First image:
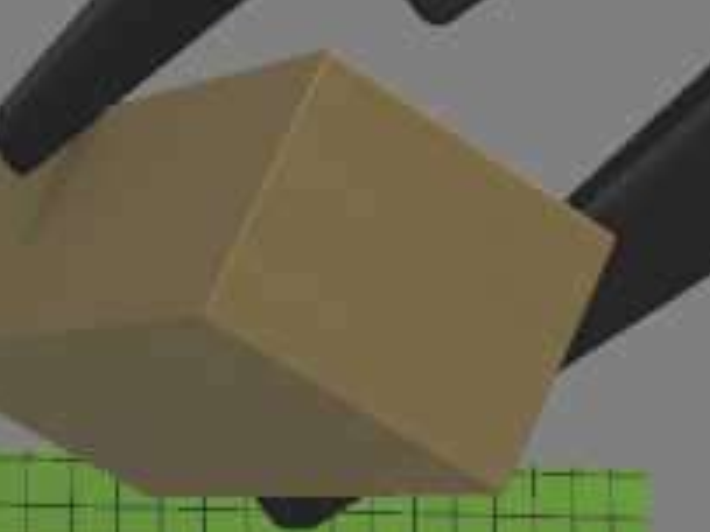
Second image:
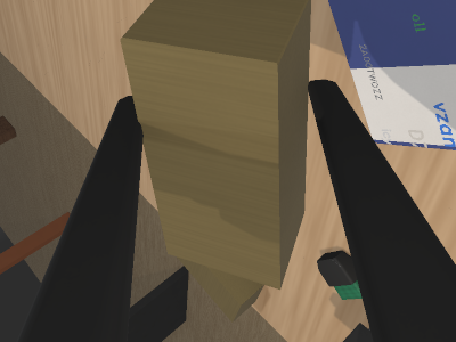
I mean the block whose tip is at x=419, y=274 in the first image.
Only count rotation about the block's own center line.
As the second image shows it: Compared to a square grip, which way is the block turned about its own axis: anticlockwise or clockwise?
clockwise

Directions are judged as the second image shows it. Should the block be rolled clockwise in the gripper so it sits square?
no

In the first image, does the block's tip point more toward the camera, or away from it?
toward

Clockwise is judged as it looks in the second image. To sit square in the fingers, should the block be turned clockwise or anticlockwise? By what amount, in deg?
anticlockwise, 23 deg

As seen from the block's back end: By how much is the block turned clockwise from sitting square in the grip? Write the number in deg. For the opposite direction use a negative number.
23
